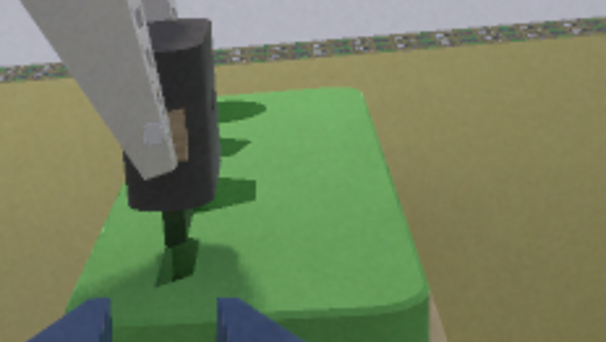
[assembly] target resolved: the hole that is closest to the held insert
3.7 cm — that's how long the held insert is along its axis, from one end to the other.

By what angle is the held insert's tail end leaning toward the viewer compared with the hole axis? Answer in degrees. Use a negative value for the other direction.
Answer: 0.3

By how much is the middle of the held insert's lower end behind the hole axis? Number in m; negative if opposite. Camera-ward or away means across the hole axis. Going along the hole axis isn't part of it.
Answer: 0.0002
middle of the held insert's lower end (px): [181, 227]
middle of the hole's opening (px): [179, 257]
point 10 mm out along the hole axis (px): [175, 208]
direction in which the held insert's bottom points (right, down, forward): [0.11, 0.92, 0.38]
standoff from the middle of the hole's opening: 0.0060 m
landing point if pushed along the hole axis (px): [183, 256]
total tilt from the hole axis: 0.3°
